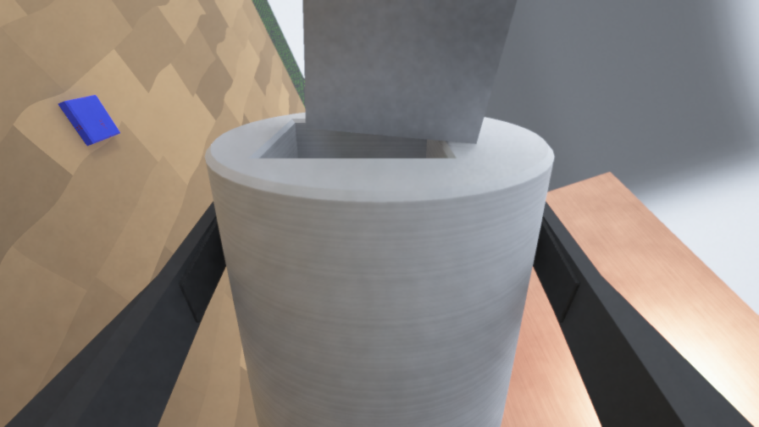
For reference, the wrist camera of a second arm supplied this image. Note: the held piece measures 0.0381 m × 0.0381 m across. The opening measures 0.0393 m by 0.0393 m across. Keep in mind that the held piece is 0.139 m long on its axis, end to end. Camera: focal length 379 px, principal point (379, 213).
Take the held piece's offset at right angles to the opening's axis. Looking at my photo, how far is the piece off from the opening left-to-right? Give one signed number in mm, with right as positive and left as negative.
+8 mm
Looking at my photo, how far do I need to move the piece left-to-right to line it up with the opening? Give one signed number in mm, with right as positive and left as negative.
-8 mm
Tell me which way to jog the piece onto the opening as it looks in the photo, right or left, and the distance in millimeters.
Left, 8 millimeters
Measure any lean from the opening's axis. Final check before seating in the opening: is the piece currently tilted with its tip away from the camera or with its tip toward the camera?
It is tilted with its tip 13.7° away from the camera.
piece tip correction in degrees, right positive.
5.3
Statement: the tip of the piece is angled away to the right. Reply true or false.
false
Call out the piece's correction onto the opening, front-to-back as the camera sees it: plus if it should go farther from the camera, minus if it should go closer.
-8 mm
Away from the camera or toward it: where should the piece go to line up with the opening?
Toward it
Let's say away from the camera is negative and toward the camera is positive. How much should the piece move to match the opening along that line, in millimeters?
+8 mm
